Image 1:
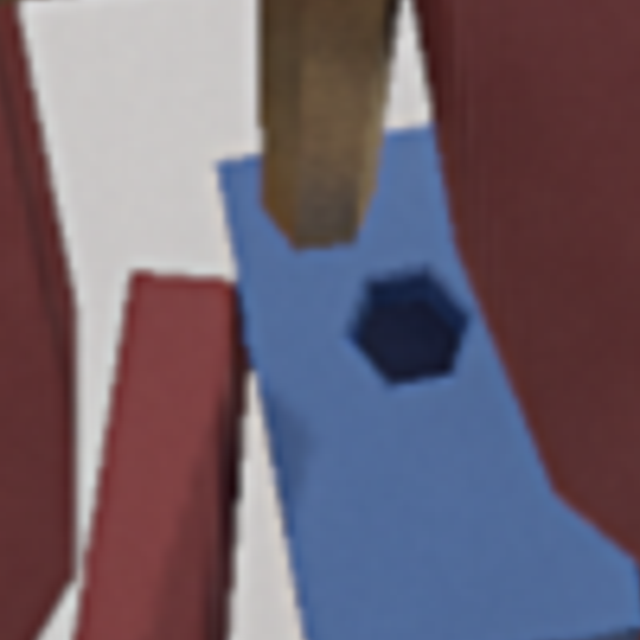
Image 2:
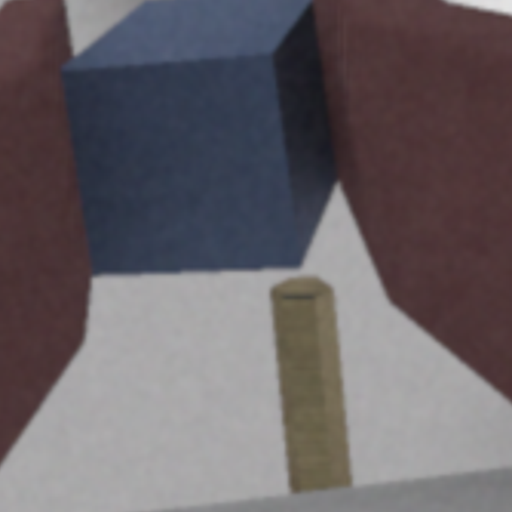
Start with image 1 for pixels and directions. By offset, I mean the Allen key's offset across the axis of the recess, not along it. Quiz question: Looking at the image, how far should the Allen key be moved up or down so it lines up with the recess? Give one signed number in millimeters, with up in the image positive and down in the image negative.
-4.9 mm
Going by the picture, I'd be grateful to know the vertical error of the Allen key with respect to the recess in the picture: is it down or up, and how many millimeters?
Up, 4.9 mm
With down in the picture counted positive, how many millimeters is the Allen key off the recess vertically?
-4.9 mm
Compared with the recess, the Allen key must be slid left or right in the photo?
Right
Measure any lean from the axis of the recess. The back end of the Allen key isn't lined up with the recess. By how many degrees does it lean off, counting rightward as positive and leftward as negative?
+2°
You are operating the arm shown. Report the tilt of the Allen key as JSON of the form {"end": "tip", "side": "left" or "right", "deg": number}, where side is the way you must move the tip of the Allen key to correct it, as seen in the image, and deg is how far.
{"end": "tip", "side": "right", "deg": 2}
